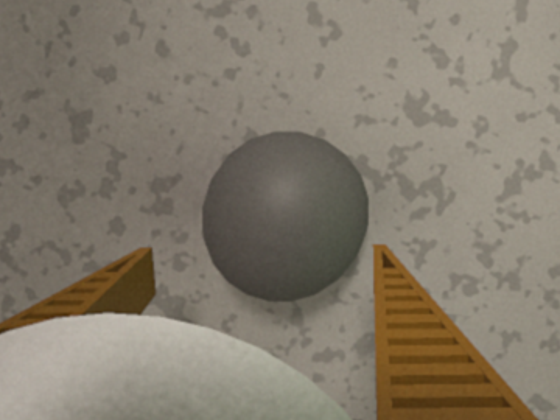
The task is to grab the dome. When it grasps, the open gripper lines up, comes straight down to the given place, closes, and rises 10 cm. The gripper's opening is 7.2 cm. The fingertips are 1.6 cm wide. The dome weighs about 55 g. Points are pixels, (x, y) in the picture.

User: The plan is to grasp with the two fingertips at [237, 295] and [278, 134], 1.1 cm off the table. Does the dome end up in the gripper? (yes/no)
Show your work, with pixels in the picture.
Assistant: Way in: clear.
The fingers overlap it by 2.4 cm from their tips.
Width at the pads: 6.6 cm
Once gripped, the pads press on it about 20° from head-on.
Weight: about 55 g
Center of mass: [282, 224], 1.1 cm horizontally from the middle of where it's gripped
The pads can hold that.
Answer: yes
